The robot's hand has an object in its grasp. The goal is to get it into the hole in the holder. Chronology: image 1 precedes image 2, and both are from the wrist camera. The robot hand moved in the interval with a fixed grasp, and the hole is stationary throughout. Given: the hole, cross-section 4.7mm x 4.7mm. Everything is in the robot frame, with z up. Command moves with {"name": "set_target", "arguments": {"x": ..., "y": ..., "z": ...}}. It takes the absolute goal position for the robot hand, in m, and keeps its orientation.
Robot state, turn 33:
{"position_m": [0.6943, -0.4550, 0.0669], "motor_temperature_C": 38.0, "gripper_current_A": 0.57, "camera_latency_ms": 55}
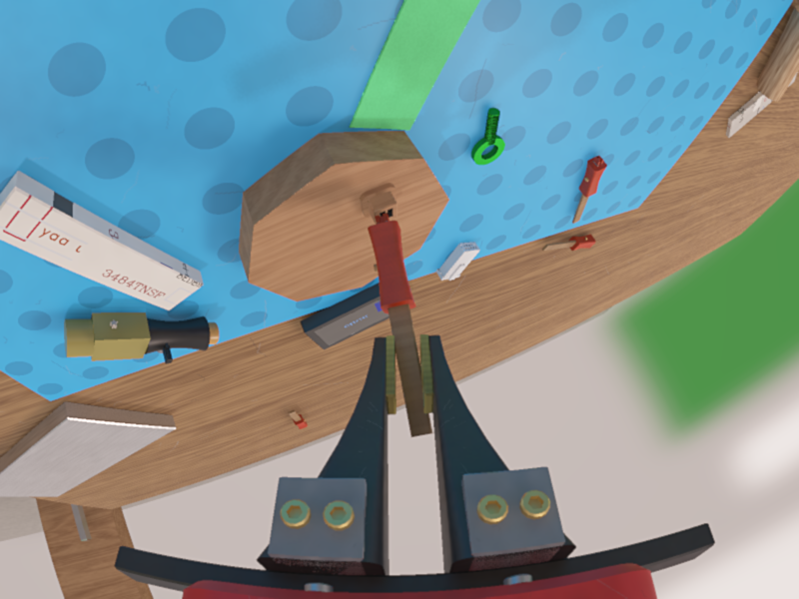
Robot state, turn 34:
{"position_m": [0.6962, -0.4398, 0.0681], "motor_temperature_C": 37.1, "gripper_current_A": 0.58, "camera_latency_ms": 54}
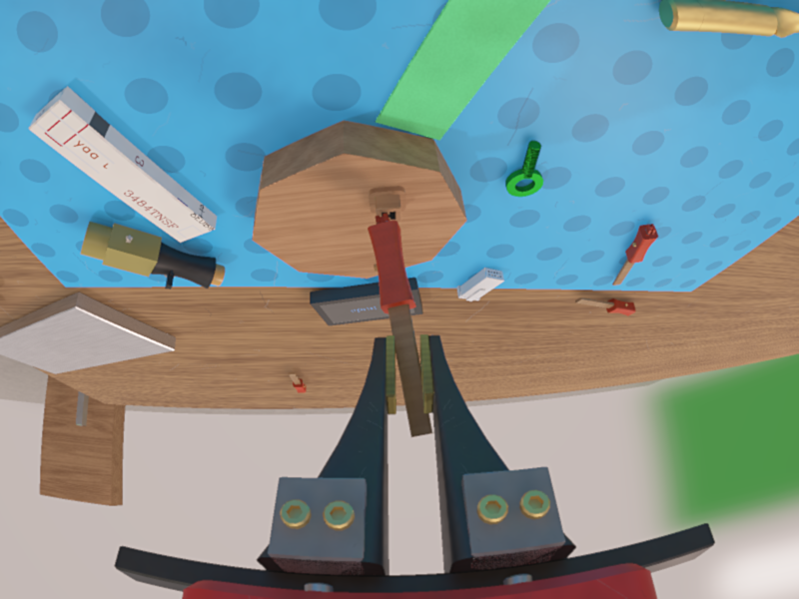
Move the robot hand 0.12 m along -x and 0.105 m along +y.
{"name": "set_target", "arguments": {"x": 0.5762, "y": -0.3348, "z": 0.0681}}
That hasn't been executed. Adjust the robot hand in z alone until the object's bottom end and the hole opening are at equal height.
{"name": "set_target", "arguments": {"x": 0.6962, "y": -0.4398, "z": 0.0664}}
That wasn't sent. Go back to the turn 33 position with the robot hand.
{"name": "set_target", "arguments": {"x": 0.6943, "y": -0.4550, "z": 0.0669}}
